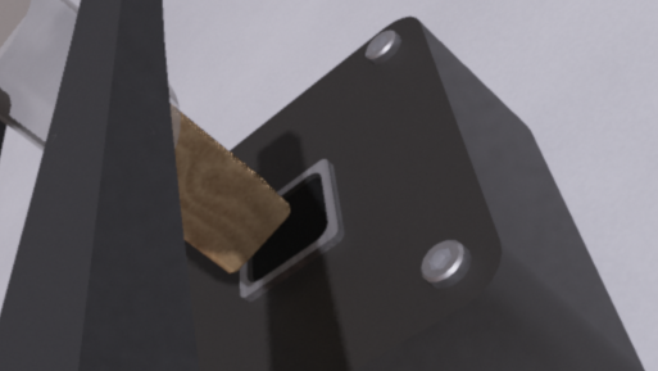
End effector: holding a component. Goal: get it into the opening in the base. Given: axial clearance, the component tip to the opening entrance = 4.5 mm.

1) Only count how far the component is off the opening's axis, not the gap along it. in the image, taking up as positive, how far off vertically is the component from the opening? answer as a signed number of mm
-2.7 mm

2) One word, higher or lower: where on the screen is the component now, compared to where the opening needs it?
lower

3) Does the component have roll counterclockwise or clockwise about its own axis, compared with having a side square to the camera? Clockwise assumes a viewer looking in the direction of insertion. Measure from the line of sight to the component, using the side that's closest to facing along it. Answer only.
clockwise

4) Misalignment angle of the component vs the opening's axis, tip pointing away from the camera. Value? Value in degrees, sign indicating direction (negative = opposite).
4

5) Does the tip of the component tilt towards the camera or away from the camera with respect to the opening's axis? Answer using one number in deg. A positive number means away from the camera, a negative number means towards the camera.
4

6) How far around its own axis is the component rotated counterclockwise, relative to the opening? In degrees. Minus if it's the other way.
23

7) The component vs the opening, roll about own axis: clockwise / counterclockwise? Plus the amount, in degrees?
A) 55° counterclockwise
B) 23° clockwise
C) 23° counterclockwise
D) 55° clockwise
C

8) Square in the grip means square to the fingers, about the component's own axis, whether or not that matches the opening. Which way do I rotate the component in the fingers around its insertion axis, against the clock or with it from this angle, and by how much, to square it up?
With the clock, 23°

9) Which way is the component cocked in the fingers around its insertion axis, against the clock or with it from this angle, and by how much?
Against the clock, 23°

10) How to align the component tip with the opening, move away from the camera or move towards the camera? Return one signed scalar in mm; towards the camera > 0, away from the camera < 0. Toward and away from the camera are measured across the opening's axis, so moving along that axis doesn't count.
-1.0

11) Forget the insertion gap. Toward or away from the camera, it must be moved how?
Away from the camera

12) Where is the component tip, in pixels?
(247, 225)

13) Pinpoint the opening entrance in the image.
(284, 226)

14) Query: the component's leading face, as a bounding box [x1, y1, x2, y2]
[206, 178, 292, 275]

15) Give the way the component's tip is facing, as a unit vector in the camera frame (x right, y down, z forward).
[0.74, 0.56, 0.37]

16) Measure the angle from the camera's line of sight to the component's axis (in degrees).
58°

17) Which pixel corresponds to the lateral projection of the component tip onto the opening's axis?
(258, 205)

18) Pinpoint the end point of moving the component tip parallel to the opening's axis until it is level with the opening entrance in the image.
(273, 246)
